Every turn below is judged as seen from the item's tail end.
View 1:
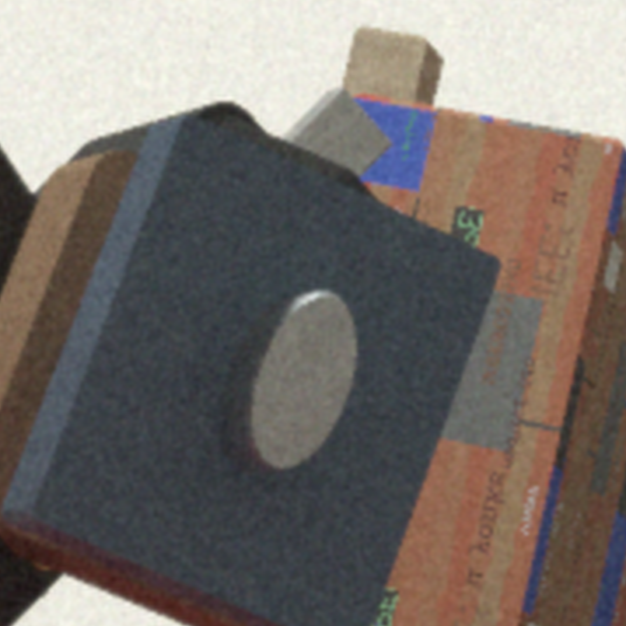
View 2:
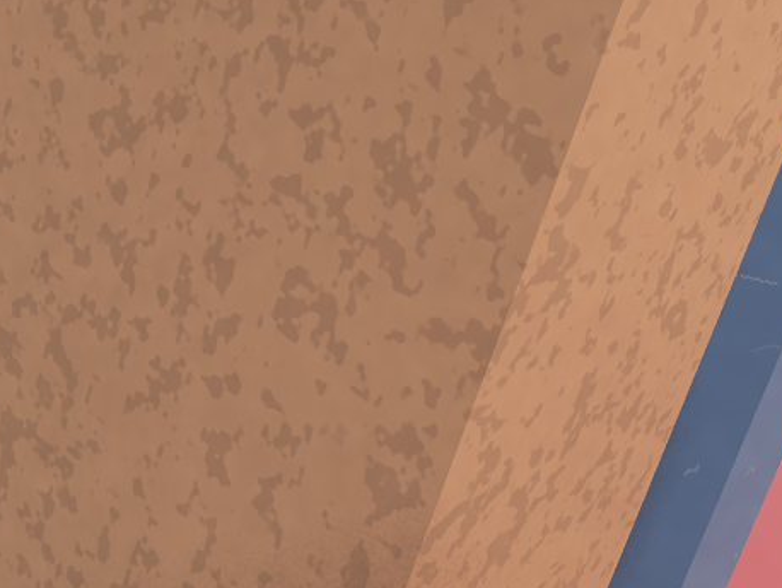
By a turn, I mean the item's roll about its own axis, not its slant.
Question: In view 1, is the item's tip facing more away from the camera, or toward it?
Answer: toward

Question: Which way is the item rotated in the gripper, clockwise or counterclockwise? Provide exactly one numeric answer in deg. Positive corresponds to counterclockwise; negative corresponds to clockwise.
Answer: -24
